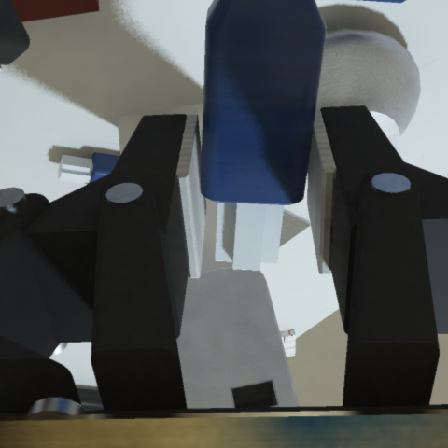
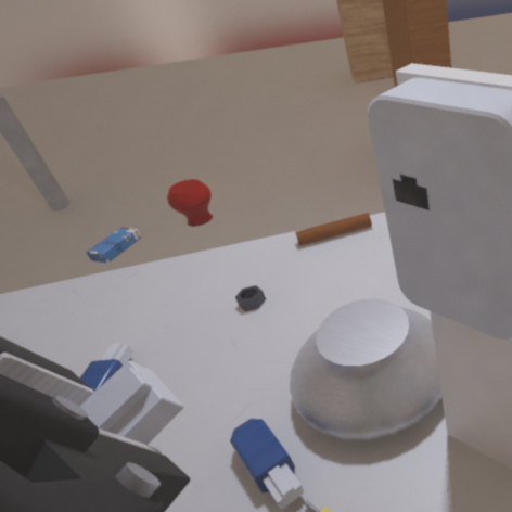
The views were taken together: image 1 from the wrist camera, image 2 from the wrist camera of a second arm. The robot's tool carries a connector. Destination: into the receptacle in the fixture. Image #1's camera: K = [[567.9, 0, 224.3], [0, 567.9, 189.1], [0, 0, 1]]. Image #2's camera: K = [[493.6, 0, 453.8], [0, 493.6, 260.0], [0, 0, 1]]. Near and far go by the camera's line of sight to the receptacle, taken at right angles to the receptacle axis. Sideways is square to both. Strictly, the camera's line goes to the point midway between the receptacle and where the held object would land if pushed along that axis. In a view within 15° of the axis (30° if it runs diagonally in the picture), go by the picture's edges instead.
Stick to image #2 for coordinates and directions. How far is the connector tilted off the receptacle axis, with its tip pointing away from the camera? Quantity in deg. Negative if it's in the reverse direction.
-20

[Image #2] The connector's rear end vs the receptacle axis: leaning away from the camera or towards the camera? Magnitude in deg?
20° away

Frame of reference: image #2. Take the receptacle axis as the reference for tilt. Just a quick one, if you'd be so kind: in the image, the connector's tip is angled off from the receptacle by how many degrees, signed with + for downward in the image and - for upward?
-8°

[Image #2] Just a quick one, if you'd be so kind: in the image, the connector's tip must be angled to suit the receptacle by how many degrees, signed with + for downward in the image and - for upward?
+8°

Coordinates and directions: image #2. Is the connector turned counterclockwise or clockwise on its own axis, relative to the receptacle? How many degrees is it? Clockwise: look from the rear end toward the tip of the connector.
11° clockwise

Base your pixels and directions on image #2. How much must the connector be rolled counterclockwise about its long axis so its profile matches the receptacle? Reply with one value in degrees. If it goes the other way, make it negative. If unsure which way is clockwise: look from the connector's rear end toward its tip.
11
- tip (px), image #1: (245, 252)
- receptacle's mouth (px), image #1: (254, 396)
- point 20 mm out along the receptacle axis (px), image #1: (252, 370)
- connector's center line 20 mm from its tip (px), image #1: (253, 158)
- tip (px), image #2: (157, 383)
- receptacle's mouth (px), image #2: (410, 194)
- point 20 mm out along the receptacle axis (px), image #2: (364, 229)
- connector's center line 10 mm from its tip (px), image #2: (112, 427)
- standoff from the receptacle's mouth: 78.0 mm
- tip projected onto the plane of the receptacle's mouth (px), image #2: (409, 194)
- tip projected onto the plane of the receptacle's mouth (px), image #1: (255, 396)
